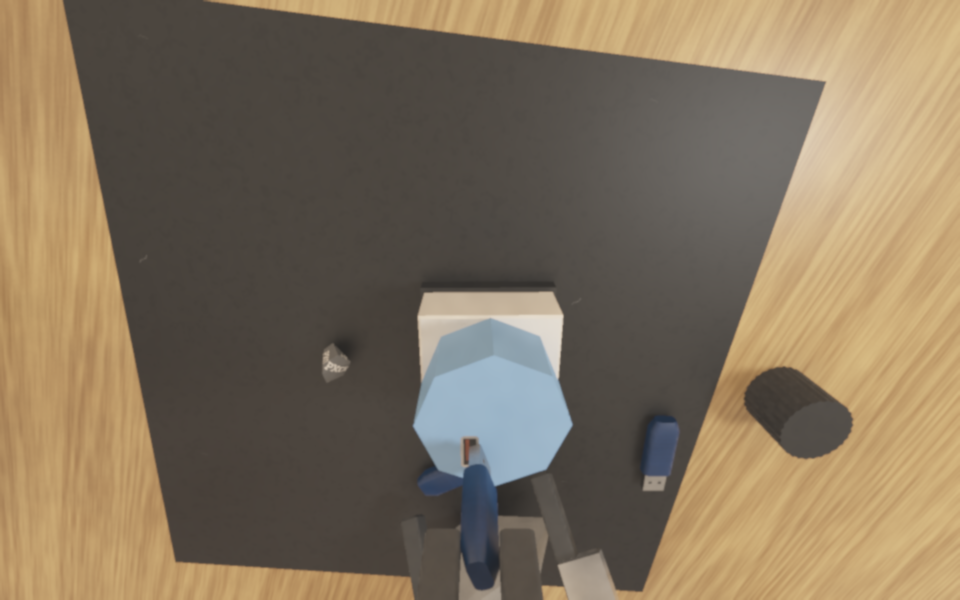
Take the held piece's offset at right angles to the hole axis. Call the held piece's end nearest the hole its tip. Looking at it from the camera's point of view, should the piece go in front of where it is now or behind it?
front

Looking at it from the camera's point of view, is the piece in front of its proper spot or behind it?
behind

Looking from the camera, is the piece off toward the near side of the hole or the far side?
Far side

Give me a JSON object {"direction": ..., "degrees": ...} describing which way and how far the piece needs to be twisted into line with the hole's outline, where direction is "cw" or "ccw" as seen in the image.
{"direction": "cw", "degrees": 19}

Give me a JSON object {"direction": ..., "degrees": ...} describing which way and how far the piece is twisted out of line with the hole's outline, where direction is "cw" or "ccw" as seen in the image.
{"direction": "ccw", "degrees": 19}

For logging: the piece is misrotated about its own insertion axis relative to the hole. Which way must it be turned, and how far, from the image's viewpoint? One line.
clockwise 19 degrees

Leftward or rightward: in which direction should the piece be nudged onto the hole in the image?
Leftward

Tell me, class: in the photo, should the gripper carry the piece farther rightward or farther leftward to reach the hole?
It should carry it farther leftward.

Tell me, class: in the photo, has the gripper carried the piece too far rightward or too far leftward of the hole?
It has carried it too far rightward.

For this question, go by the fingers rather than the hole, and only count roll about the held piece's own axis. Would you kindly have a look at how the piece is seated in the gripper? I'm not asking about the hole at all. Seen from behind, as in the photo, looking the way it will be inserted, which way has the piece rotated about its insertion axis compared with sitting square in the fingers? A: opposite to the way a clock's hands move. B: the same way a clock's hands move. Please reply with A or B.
A

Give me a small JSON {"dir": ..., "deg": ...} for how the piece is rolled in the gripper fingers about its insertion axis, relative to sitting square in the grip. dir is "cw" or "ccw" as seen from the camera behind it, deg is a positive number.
{"dir": "ccw", "deg": 19}

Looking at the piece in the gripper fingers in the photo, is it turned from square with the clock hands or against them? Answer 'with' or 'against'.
against
